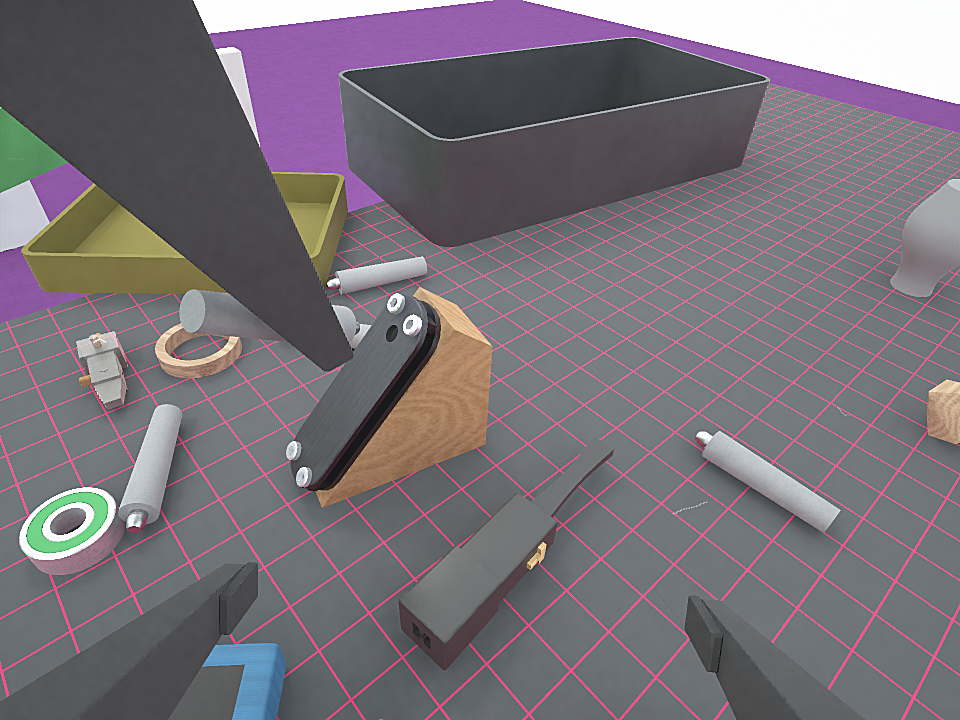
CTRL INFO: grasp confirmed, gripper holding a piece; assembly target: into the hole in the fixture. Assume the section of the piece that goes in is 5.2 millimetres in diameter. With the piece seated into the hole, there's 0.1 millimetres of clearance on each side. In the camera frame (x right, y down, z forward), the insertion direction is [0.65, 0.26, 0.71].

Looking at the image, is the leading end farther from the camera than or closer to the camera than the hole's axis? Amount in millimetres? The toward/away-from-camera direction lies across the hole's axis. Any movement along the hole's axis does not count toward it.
3.2 mm closer

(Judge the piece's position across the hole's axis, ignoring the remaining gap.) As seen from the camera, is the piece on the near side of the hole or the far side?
near

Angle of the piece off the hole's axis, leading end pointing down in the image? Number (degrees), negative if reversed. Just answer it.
-10

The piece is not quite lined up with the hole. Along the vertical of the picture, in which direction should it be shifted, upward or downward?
Upward

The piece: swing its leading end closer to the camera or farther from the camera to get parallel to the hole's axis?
closer

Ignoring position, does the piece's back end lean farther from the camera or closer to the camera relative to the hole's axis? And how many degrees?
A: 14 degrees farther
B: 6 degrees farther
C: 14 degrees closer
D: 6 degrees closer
C

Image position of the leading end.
(355, 327)

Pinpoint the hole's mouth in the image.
(391, 333)

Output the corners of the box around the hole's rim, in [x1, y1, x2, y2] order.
[385, 324, 397, 342]

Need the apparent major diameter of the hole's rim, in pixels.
18

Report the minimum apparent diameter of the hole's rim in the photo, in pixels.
11

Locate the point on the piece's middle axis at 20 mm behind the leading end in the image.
(299, 322)

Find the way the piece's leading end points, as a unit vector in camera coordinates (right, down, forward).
[0.52, 0.03, 0.85]

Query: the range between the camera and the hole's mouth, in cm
17.8 cm

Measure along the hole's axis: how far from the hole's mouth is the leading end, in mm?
14.6 mm

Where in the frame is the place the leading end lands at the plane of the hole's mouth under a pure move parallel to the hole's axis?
(395, 342)

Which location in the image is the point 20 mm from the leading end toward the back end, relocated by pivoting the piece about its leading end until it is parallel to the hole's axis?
(292, 304)
